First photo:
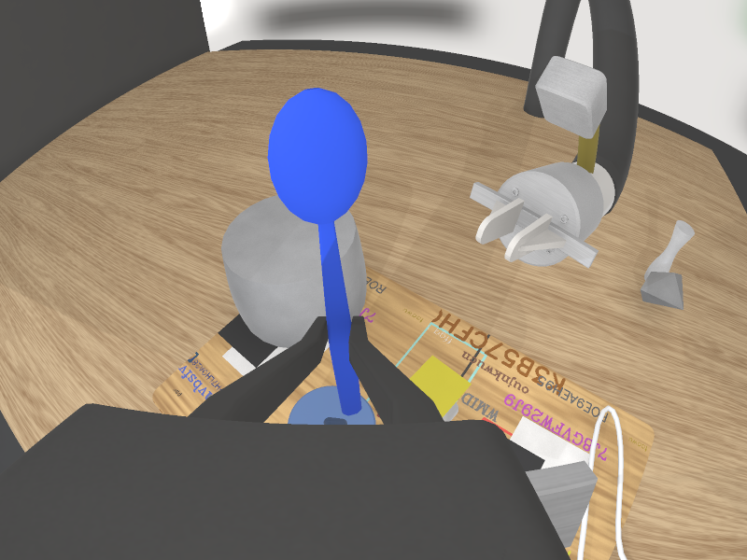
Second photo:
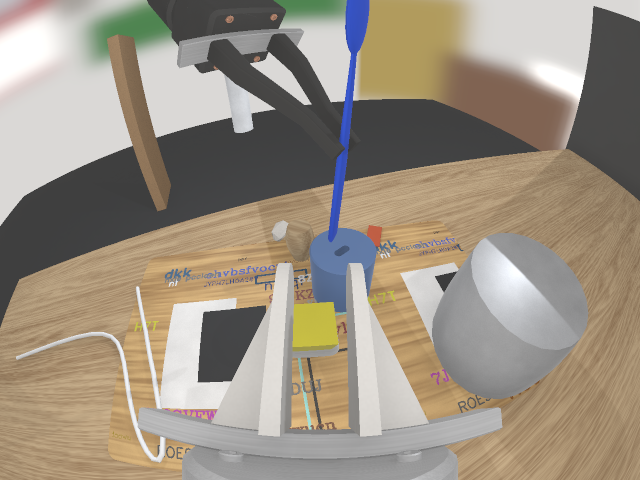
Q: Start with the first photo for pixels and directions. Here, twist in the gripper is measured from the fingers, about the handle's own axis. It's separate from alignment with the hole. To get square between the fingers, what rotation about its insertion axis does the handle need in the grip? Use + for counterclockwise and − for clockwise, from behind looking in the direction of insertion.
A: -16.2°
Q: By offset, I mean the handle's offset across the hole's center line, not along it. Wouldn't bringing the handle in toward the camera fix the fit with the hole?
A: No
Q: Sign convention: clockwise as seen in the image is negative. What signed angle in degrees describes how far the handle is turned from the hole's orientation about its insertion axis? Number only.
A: 23.2
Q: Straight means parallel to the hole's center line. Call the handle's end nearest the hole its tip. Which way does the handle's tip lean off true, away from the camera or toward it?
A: Toward
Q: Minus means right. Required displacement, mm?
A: 10.8 mm
